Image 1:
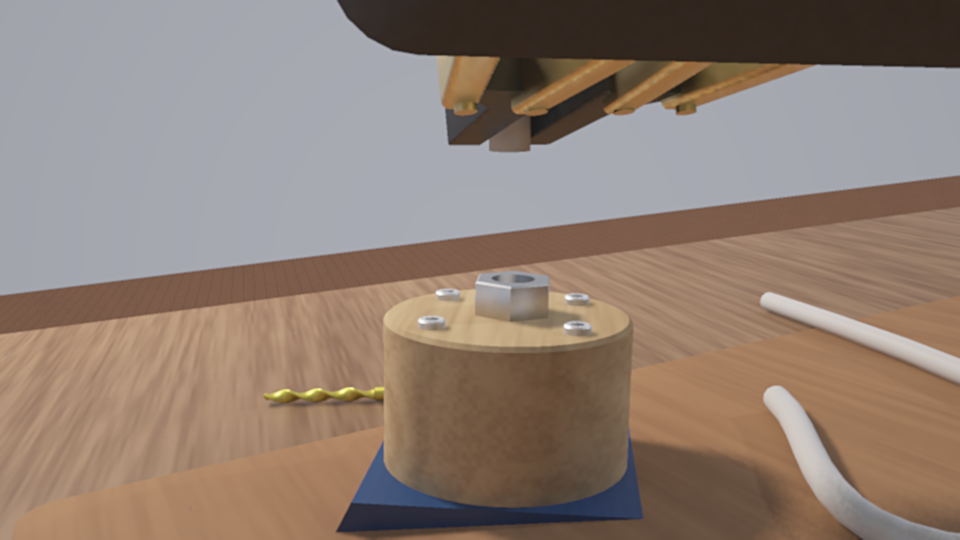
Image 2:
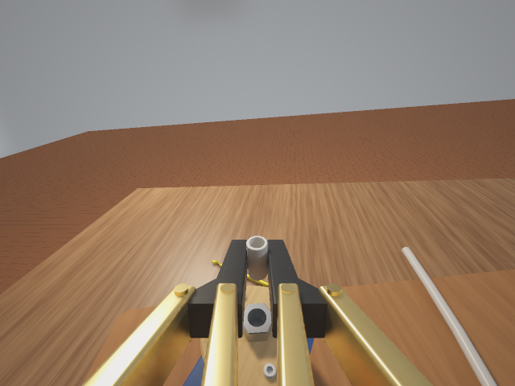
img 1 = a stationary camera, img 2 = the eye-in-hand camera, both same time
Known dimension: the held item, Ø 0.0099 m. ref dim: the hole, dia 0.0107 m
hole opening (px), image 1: (513, 278)
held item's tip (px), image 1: (509, 150)
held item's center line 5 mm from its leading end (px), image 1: (509, 129)
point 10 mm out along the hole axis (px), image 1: (514, 237)
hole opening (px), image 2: (256, 317)
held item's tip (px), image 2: (257, 272)
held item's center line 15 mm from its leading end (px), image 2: (257, 251)
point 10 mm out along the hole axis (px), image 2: (256, 306)
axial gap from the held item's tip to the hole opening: 30 mm
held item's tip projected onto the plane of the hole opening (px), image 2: (257, 308)
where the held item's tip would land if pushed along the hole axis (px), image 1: (507, 274)
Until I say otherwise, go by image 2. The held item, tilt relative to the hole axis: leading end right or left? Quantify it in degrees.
1 degree right
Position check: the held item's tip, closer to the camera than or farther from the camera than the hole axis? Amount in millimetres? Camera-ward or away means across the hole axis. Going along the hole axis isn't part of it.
5 mm farther
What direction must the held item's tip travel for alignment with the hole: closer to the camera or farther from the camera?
closer
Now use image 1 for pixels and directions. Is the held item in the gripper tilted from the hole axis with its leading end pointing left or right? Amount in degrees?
1 degree right
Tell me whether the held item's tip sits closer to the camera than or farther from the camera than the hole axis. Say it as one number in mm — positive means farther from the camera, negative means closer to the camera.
5
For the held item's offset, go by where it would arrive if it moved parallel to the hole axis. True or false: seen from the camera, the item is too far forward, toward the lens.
False
